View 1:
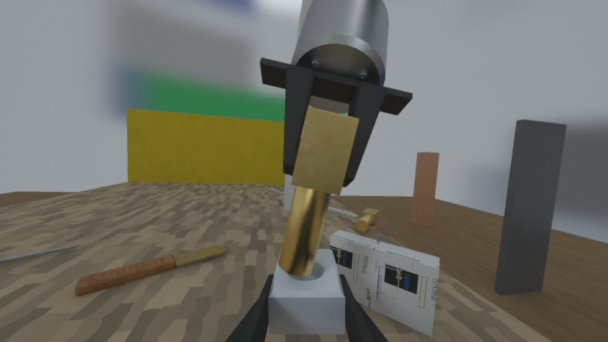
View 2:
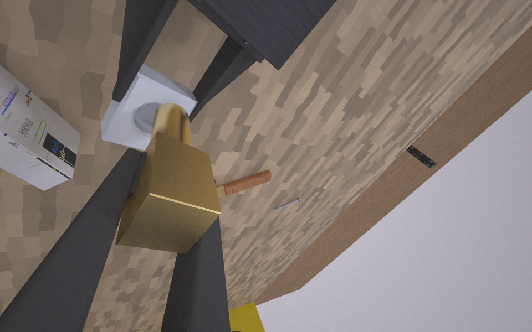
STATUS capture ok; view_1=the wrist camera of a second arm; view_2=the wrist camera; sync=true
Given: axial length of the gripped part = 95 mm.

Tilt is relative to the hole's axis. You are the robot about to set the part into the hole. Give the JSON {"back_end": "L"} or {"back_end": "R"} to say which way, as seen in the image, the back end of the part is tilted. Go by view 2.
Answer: {"back_end": "L"}
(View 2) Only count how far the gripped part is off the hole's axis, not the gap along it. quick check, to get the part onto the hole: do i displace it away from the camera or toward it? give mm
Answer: away from the camera, 4 mm
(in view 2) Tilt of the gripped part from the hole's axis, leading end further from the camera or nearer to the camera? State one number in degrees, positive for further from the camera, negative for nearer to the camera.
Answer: +9
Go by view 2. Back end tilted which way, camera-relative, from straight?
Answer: Toward the camera.
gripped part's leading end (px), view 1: (295, 264)
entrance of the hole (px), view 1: (305, 267)
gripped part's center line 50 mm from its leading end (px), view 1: (313, 189)
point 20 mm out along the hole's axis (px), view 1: (305, 239)
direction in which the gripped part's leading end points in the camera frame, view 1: [-0.22, 0.97, 0.09]
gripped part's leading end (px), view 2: (171, 118)
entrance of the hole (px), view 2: (154, 120)
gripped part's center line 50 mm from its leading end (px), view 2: (171, 160)
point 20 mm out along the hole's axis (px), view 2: (159, 137)
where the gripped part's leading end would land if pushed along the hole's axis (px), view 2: (169, 112)
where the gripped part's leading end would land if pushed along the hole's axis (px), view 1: (295, 276)
